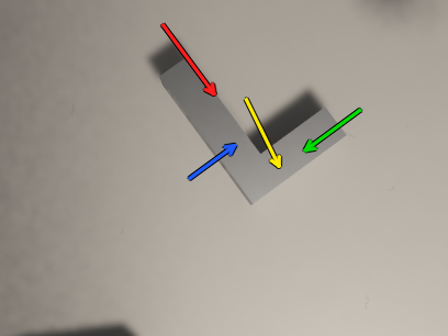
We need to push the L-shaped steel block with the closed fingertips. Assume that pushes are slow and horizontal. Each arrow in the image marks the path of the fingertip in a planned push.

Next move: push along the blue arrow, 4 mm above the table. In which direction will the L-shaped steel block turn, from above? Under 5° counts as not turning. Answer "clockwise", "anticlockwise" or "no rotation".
no rotation
